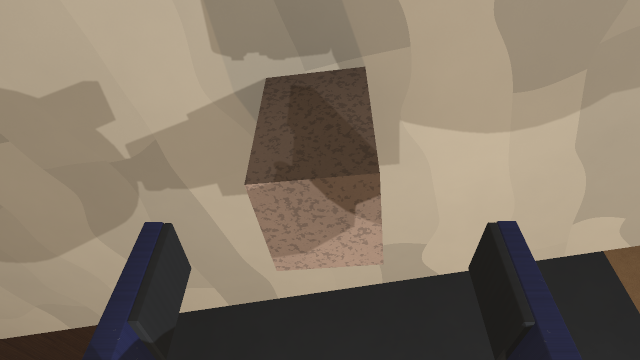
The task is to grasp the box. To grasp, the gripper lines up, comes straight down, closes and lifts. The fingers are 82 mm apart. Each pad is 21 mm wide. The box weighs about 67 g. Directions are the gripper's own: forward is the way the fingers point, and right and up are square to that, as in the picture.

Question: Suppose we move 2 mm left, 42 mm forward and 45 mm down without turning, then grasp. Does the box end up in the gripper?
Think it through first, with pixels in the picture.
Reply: Open fingertips: [229, 228] and [419, 228]
Their height above the table: 83 mm
Way in: clear.
Between the pads: nothing. They close 2 mm short of it.
Answer: No.

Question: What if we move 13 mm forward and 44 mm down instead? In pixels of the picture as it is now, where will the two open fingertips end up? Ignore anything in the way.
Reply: [221, 288] and [437, 288]

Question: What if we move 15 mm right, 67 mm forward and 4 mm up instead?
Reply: [262, 98] and [473, 96]

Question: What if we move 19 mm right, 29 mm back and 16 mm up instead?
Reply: [221, 317] and [634, 317]

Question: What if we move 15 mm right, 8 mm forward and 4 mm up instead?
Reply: [237, 213] and [526, 212]

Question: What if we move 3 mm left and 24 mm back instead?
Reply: [144, 330] and [490, 331]

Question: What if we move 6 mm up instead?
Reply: [177, 233] and [481, 233]

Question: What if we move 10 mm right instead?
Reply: [217, 246] and [511, 245]

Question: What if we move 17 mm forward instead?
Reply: [196, 202] and [462, 201]
